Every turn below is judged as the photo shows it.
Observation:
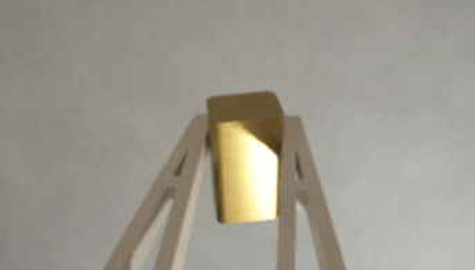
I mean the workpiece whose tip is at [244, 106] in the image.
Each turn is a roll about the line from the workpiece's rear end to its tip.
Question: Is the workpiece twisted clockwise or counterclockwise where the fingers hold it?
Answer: Counterclockwise
